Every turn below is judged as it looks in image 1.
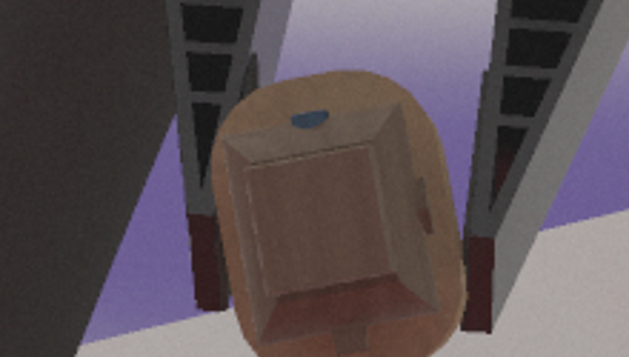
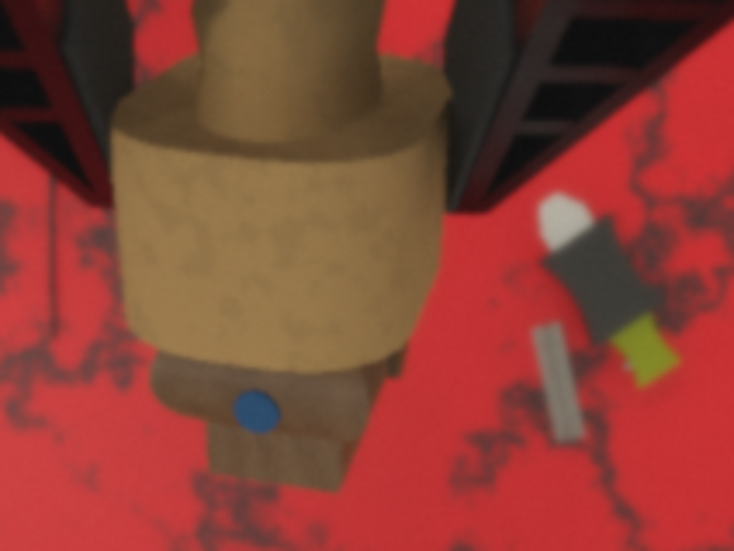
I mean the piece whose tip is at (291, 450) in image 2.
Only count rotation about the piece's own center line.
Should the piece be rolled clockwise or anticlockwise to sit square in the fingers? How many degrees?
Clockwise, 15°
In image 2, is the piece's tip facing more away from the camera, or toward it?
Away
